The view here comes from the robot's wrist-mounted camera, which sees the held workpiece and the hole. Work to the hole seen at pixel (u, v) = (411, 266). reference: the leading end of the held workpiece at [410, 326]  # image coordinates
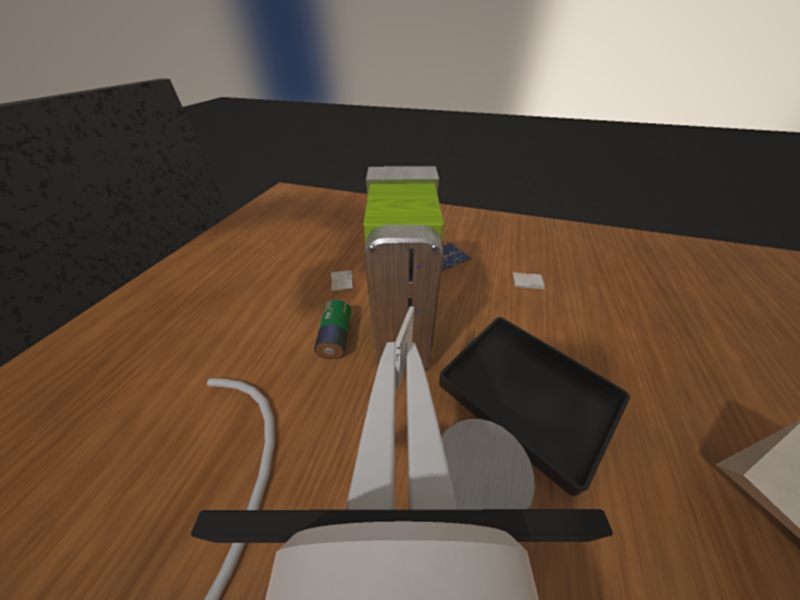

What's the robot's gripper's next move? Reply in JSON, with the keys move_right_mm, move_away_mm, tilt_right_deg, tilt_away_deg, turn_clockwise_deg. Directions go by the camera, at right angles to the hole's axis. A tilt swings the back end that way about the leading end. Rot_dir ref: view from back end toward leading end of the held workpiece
{"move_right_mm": 1.7, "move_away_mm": -13.3, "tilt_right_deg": 11, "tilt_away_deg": 19, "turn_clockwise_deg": 0}

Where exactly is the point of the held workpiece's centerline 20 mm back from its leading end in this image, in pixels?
[403, 349]

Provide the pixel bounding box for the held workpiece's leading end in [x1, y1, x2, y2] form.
[408, 306, 414, 346]

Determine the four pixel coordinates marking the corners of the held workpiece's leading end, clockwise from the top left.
[410, 306], [414, 306], [411, 346], [408, 345]

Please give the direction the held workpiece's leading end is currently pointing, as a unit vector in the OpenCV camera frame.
[0.21, -0.43, 0.88]

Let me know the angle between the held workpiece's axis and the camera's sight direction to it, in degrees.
33

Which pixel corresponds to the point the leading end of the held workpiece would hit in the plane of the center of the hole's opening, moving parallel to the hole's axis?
[409, 284]

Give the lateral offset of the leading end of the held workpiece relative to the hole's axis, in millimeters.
13.4

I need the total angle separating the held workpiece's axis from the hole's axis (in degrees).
22
